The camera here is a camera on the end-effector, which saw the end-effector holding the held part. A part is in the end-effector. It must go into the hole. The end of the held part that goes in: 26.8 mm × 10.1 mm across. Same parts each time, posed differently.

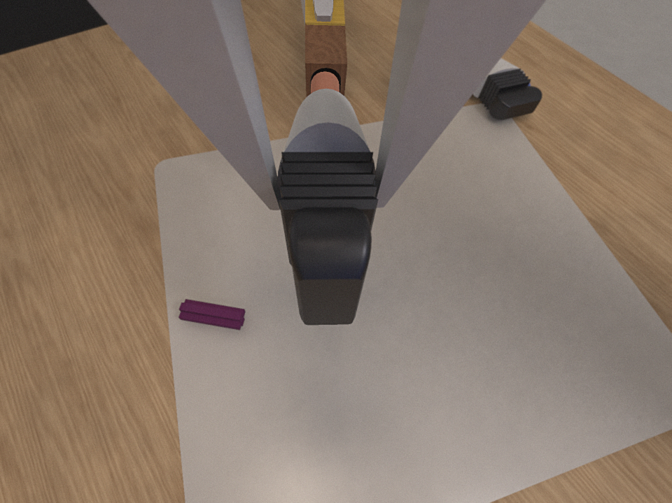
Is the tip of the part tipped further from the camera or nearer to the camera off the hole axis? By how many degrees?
6 deg further
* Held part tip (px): (324, 101)
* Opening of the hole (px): (325, 96)
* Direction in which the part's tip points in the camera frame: [-0.03, -0.88, 0.47]

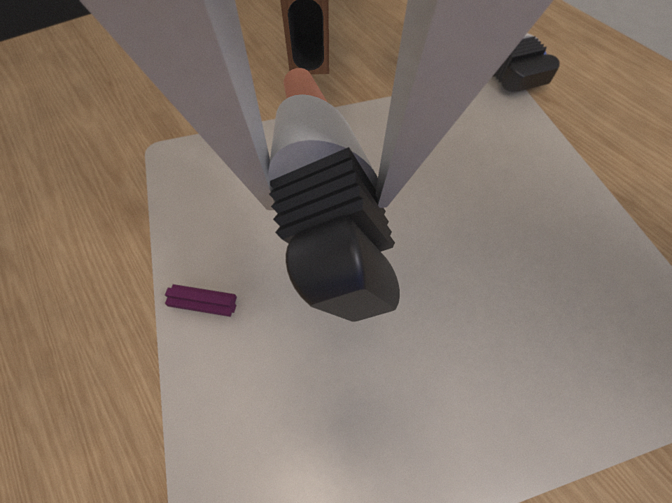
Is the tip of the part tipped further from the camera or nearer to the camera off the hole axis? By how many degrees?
1 deg further
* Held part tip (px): (307, 94)
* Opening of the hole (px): (307, 37)
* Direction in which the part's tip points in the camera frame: [-0.20, -0.90, 0.37]

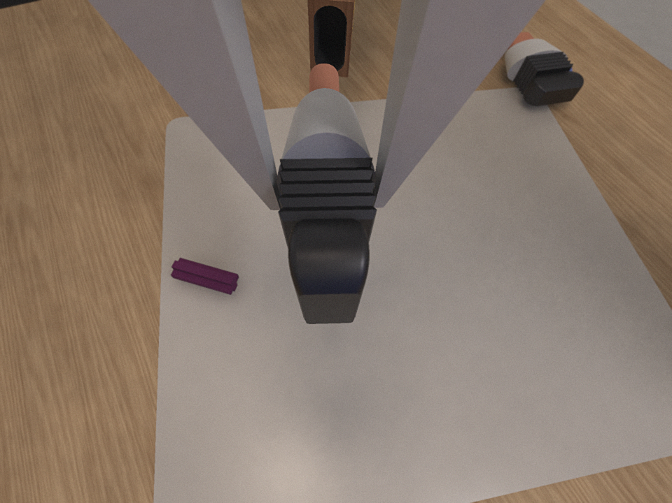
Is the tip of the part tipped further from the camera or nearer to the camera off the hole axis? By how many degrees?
3 deg further
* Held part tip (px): (324, 92)
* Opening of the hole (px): (329, 42)
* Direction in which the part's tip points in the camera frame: [-0.03, -0.92, 0.38]

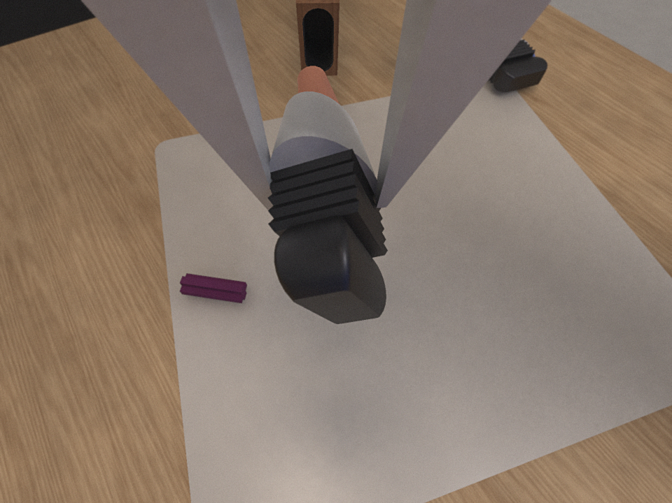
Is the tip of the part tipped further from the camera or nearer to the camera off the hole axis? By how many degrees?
0 deg
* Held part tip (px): (320, 93)
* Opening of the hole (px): (318, 43)
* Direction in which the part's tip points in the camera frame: [-0.09, -0.92, 0.39]
